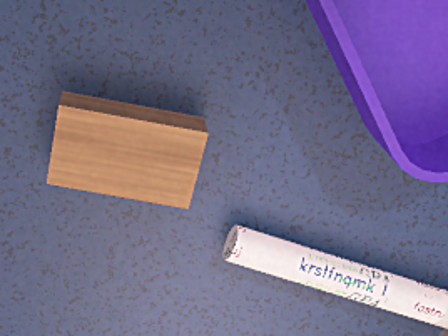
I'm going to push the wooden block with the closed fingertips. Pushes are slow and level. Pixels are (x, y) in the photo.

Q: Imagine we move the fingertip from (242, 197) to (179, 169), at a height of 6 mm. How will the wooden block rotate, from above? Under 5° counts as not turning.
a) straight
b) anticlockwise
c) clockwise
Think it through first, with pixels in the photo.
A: In the photo, it goes mostly left.
The center of mass is at (125, 150).
The push's line passes through the center of mass.
Pushing left, through the center of mass, slides it with almost no turn.
Answer: a
